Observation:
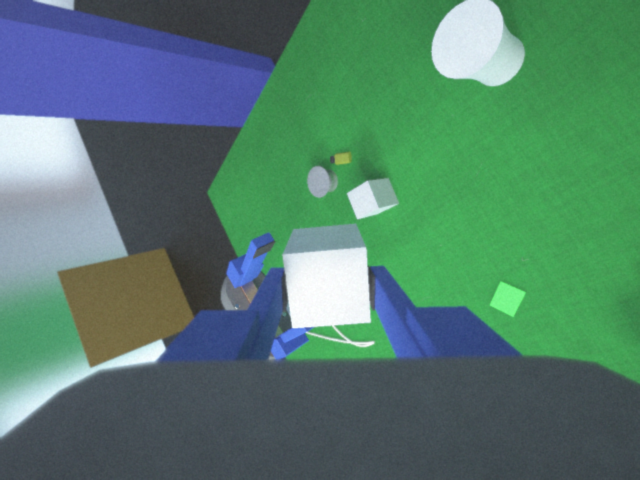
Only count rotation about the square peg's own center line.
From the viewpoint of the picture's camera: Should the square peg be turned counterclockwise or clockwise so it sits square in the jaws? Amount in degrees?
clockwise, 5 deg
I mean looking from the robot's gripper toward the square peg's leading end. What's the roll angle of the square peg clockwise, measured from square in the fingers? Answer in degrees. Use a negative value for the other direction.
-5
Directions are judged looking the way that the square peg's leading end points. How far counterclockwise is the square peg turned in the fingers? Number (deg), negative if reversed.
5
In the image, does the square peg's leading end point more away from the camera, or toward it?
away
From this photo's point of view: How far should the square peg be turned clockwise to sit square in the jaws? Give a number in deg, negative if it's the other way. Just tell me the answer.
5
